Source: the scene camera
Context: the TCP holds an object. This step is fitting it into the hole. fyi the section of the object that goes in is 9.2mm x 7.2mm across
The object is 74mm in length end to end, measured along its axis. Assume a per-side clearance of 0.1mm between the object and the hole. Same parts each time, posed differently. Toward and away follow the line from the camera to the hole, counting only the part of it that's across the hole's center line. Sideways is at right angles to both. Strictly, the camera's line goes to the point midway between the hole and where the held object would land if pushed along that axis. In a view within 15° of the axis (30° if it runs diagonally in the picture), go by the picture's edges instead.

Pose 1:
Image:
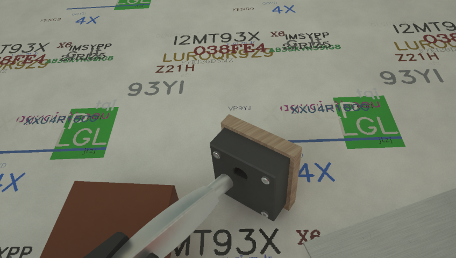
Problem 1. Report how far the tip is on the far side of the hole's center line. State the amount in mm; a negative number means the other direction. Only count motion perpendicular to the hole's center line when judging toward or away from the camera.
-3
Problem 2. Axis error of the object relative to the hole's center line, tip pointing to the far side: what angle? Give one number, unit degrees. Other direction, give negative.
5
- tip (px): [227, 180]
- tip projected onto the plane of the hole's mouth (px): [237, 168]
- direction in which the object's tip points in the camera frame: [0.66, -0.47, 0.58]

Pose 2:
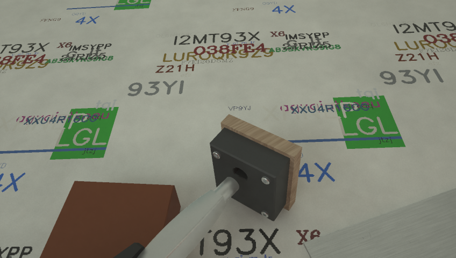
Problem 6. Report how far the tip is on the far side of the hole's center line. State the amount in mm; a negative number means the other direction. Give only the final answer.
0
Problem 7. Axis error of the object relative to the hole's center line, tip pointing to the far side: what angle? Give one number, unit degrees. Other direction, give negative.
2
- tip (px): [233, 182]
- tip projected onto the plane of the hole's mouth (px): [240, 174]
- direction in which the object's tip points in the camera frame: [0.63, -0.56, 0.54]

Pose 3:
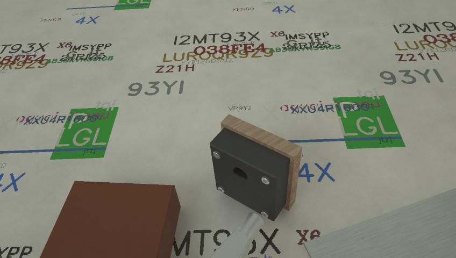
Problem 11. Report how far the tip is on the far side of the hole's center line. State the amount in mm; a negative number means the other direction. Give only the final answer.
-9
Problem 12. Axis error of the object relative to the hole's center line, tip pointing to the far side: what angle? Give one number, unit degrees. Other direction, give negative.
1
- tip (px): [256, 218]
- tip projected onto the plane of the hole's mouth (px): [275, 191]
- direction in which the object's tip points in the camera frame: [0.55, -0.63, 0.54]

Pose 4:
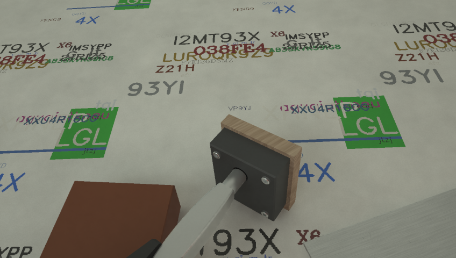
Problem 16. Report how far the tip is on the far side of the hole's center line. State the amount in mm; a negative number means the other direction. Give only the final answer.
0
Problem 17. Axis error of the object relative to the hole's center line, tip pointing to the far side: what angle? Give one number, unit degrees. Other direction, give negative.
0
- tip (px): [239, 174]
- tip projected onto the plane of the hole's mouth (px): [240, 174]
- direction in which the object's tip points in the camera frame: [0.58, -0.62, 0.53]

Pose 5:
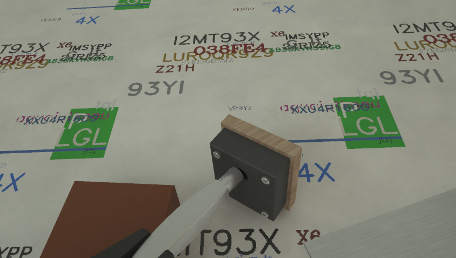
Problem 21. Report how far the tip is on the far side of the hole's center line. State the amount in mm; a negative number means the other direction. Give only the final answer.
0
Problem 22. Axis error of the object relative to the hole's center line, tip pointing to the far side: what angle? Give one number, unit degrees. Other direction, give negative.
-3
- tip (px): [237, 172]
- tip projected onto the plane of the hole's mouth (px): [238, 172]
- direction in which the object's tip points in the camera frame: [0.66, -0.58, 0.48]

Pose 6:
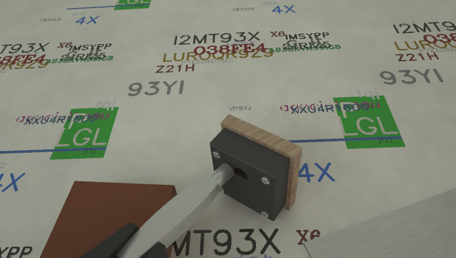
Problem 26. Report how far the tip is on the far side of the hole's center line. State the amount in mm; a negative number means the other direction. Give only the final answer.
3
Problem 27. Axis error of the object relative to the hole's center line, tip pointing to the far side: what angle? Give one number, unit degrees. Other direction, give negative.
-3
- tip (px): [228, 169]
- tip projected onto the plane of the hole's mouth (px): [229, 168]
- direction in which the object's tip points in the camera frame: [0.68, -0.57, 0.47]
